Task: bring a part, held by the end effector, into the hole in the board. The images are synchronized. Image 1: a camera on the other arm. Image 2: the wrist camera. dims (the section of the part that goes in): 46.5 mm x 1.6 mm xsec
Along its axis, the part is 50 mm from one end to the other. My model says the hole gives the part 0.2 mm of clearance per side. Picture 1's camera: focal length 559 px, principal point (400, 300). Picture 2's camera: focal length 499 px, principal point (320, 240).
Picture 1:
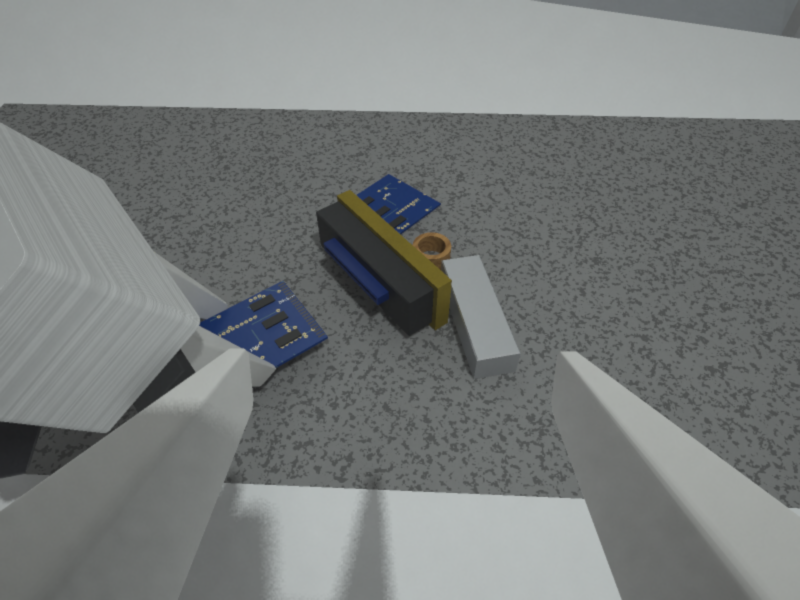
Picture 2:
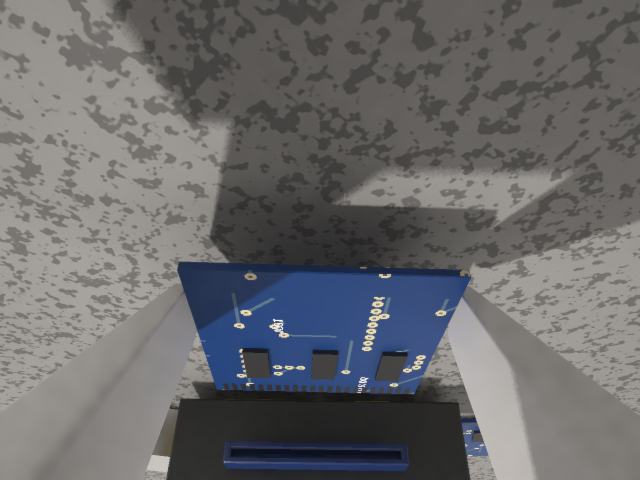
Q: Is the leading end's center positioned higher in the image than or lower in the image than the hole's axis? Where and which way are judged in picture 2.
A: higher
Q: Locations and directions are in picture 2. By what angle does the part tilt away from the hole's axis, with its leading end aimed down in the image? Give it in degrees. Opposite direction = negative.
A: +2
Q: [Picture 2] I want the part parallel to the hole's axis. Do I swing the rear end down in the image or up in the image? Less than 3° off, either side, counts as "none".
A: none
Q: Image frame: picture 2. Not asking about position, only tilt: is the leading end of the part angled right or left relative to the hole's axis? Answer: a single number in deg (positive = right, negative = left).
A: -1
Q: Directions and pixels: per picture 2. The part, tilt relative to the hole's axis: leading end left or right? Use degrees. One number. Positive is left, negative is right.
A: +1
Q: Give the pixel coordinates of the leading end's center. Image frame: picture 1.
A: (304, 308)
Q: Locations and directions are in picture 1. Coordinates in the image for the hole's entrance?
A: (349, 273)
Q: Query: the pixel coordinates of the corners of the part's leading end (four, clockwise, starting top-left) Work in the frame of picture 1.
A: (283, 280), (327, 335), (327, 337), (284, 282)
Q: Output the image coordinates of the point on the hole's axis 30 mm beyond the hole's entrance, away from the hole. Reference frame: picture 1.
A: (299, 299)
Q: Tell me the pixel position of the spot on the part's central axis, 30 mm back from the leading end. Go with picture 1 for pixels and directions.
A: (252, 336)
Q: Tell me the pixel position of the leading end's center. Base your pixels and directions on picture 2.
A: (315, 388)
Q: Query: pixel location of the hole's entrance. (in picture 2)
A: (316, 452)
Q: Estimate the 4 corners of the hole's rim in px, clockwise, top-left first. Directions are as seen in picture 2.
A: (231, 447), (401, 450), (401, 457), (230, 455)
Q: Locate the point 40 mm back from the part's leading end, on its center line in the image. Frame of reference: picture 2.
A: (322, 300)
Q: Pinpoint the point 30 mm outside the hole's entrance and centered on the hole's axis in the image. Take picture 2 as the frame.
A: (316, 419)
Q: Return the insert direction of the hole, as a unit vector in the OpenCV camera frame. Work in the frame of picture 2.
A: [-0.01, 0.59, 0.81]
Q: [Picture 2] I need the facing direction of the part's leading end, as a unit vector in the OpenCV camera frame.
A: [-0.04, 0.62, 0.79]
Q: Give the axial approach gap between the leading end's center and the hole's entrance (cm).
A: 2.85 cm
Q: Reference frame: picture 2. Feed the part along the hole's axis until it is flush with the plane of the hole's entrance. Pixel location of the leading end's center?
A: (315, 424)
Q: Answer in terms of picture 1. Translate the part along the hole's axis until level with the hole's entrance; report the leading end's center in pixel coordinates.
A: (350, 283)
